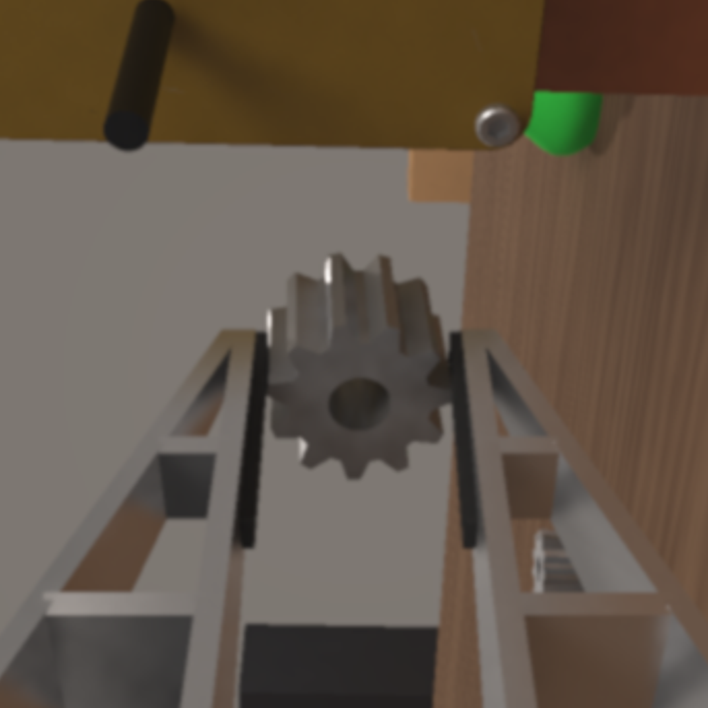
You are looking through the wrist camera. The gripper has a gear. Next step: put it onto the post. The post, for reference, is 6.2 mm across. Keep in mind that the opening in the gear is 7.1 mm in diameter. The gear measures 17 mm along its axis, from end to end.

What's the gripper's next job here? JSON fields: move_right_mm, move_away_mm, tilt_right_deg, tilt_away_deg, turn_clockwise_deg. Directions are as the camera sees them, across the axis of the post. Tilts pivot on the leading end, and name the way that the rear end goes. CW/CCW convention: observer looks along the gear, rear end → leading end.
{"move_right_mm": -31.4, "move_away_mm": -5.3, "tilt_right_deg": -1, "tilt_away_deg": 8, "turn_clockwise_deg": 0}
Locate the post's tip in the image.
[126, 131]
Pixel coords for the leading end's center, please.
[354, 328]
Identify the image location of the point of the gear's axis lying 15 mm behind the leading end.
[359, 396]
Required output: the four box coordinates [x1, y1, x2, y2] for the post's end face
[102, 111, 149, 151]
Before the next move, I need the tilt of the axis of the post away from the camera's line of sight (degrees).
31.5 deg
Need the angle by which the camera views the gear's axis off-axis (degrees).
30.7 deg
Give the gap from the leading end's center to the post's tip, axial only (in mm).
29.3 mm
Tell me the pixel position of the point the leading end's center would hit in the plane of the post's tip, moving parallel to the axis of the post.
[354, 196]
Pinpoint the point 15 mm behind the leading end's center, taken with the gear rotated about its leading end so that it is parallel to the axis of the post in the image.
[353, 410]
